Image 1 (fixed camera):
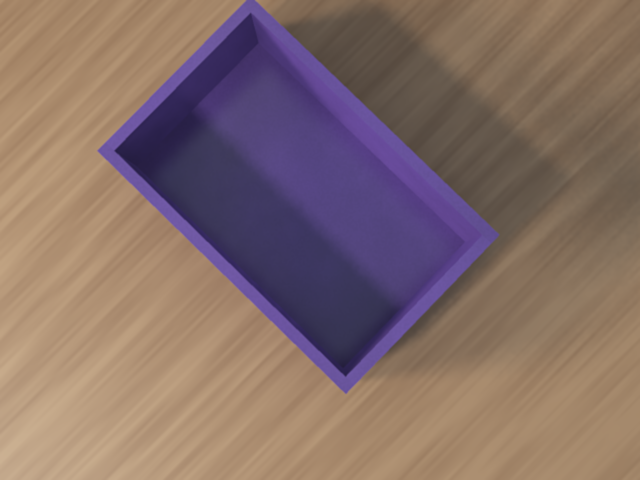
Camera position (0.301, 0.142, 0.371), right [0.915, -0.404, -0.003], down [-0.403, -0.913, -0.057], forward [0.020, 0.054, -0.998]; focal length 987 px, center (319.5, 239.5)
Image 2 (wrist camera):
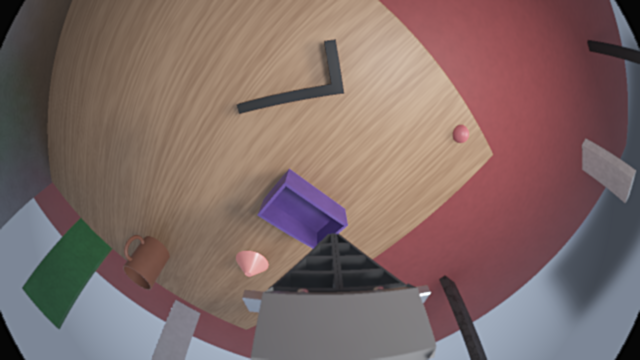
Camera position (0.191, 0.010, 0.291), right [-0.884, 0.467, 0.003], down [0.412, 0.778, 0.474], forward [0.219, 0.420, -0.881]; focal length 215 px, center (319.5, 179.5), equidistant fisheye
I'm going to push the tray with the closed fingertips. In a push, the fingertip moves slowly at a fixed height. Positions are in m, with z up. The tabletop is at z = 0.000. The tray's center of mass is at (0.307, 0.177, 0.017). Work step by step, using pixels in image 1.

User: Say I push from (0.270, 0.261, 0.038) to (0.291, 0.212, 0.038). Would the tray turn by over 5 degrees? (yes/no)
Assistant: Center of mass: (299, 200)
Path: (101, 15) to (213, 120)
Looking along the push, its line passes 0.002 m right of the center of mass.
That leaves almost no lever to turn it.
Answer: no
